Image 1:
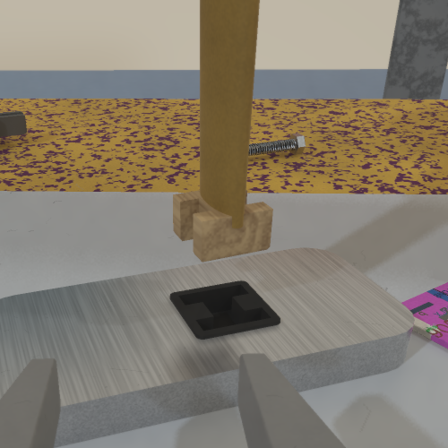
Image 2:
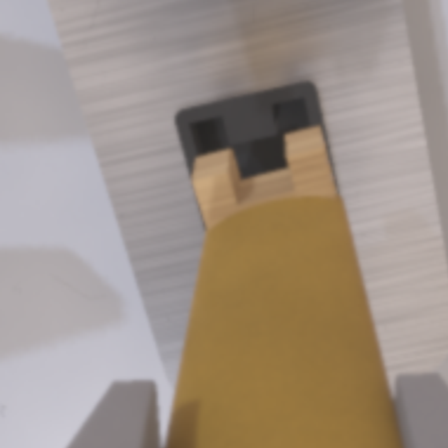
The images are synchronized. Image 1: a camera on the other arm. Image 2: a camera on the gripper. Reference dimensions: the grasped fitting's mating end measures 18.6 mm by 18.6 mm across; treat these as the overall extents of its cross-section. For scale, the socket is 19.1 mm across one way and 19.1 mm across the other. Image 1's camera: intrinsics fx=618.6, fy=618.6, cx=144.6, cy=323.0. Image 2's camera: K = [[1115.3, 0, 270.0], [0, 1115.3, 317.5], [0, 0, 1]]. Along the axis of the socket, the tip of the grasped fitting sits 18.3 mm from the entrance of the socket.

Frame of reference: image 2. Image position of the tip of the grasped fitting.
[274, 198]
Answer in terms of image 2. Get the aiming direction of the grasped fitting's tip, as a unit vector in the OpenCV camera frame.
[0.00, -0.45, 0.89]
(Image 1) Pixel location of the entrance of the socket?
[223, 306]
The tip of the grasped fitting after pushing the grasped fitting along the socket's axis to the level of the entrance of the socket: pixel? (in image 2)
[272, 157]
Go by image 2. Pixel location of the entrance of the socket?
[259, 165]
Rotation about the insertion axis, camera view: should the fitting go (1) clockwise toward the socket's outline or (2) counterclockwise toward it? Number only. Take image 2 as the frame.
1
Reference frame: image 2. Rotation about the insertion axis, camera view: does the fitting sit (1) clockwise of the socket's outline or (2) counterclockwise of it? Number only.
2
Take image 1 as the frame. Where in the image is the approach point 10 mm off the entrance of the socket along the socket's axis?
[224, 273]
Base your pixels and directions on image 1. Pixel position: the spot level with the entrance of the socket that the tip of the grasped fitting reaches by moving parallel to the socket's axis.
[217, 302]
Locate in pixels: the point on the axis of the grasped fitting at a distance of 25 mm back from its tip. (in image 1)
[223, 145]
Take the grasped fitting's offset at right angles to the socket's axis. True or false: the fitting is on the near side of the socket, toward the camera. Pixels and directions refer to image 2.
True
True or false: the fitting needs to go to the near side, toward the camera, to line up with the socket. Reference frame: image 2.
False
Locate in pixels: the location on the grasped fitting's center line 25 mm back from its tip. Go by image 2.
[275, 266]
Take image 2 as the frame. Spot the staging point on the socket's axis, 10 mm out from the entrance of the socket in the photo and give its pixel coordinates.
[259, 186]
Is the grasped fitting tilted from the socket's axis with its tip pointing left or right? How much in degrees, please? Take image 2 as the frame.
0°
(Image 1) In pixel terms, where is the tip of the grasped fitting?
[220, 241]
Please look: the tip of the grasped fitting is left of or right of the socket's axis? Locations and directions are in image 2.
right
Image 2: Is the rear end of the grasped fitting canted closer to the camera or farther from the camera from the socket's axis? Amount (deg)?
1° closer
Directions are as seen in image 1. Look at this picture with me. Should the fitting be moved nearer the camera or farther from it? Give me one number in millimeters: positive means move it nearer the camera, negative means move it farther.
+1.9 mm
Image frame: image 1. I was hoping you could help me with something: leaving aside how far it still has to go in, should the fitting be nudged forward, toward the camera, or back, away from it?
forward
